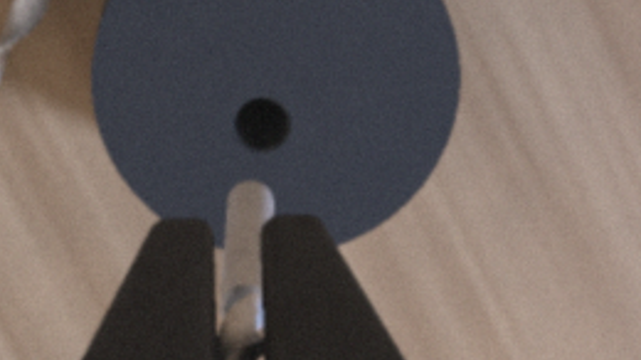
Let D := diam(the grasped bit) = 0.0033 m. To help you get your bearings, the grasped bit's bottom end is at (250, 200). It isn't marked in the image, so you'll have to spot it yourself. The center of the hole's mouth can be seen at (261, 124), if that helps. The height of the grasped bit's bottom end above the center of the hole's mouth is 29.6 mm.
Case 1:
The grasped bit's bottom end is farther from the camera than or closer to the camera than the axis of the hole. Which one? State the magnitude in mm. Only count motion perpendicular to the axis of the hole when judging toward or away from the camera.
2.7 mm closer
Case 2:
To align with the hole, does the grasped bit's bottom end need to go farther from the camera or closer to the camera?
farther
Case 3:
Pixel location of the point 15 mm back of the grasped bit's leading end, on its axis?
(247, 269)
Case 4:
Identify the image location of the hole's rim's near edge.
(259, 98)
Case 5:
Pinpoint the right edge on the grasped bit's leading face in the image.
(273, 199)
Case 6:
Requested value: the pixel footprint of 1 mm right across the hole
11.4
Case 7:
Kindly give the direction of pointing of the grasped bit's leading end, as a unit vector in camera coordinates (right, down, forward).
[0.03, -0.26, 0.96]
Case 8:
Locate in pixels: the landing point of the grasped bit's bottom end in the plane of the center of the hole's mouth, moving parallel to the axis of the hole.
(245, 95)
